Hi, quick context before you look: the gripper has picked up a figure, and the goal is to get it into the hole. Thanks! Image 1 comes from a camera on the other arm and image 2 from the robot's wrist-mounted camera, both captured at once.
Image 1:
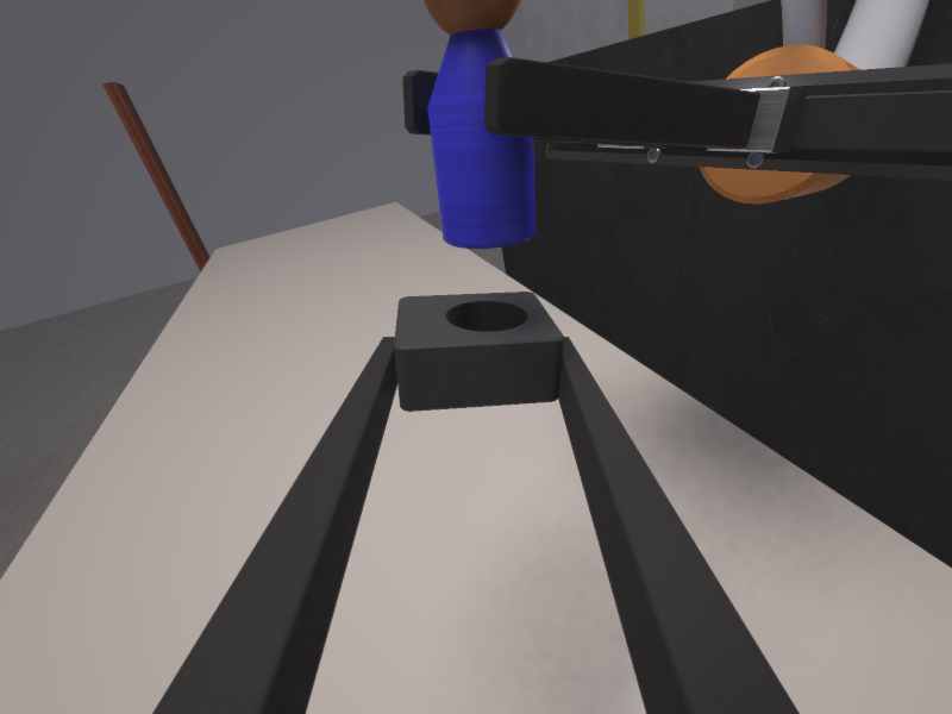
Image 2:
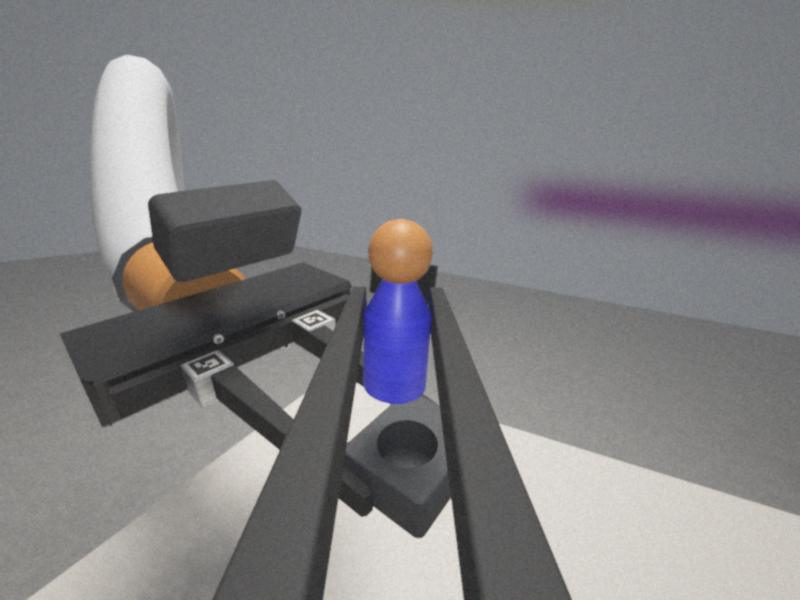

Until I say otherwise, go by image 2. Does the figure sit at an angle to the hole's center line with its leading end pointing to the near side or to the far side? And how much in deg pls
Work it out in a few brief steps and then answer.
If it were straight, the figure would be seen about 51° from end-on
It's seen about 55° from end-on
Its tail end leans 55 - 51 = 4° to the far side, so its leading end points to the near side
=> near side, 4°
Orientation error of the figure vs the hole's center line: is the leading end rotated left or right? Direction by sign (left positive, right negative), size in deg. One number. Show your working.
Leading end at x=394, y=385
50 mm back along its center line: x=401, y=223
If it were straight, that would be at x=396, y=227
The difference has a component of 4.9 px right
At about 3.92 px/mm, that's 4.9 / 3.92 = 1.3 mm
Its tail end leans asin(1.3 / 50) = 1° that way, so its leading end points left
=> +1
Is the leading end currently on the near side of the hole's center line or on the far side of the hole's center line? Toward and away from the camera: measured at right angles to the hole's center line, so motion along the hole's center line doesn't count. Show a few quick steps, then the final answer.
Image 2: leading end at x=394, y=385, hole at x=407, y=442
Image 1: leading end at x=488, y=236, hole at x=486, y=315
Let g be the gap along the axis, d the offset away from image 2's camera, and s the offset to the right in image 2
s ≈ -4.4 mm
In image 2 it looks 16.3 mm out along the axis: 0.68 g + 0.73 d + 0.02 s = 16.3
In image 1 it looks 16.5 mm out along the axis: 0.93 g - 0.26 d + 0.27 s = 16.5
Solving: g = 20.1 mm, d = 3.8 mm
=> far side
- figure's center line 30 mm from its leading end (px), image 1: x=477, y=66
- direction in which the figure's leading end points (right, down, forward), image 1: [0.08, 0.87, 0.49]
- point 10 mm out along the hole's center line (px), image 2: x=408, y=419
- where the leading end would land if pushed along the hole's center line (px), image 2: x=394, y=433
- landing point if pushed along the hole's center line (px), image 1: x=488, y=324
